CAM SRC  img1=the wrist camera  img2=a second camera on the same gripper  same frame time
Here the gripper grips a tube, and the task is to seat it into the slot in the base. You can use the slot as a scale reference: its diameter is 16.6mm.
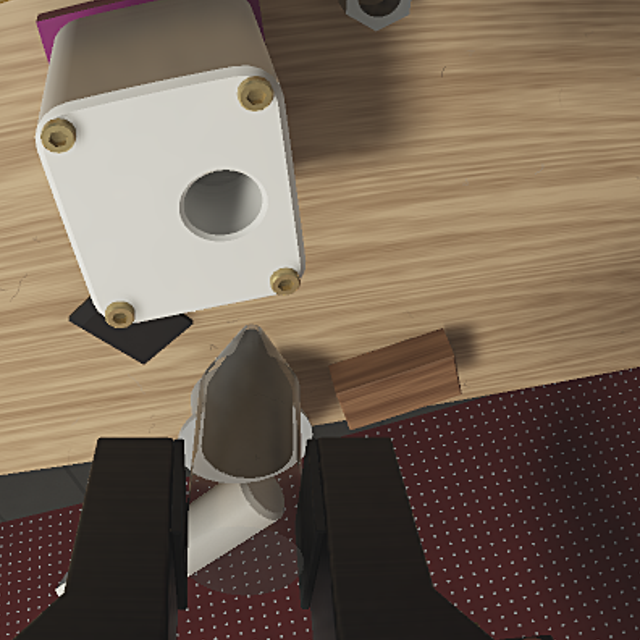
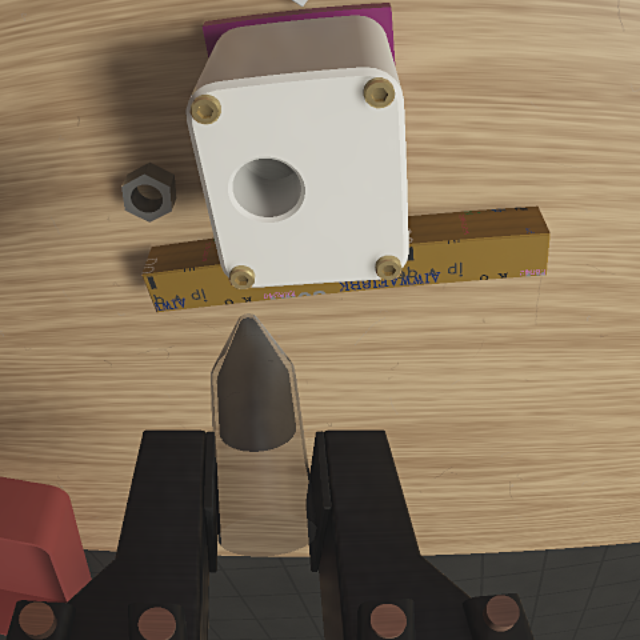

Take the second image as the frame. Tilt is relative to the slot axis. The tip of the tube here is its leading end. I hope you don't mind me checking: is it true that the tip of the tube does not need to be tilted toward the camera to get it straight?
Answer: Yes

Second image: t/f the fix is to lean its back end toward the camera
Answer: true

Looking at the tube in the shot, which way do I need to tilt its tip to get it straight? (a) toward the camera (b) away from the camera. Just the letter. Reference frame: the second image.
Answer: b

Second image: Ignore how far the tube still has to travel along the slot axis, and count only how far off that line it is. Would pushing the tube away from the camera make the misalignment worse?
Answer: Yes

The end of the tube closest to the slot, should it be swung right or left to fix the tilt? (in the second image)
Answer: It should be swung right.

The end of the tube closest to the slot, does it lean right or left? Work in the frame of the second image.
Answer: It leans left.
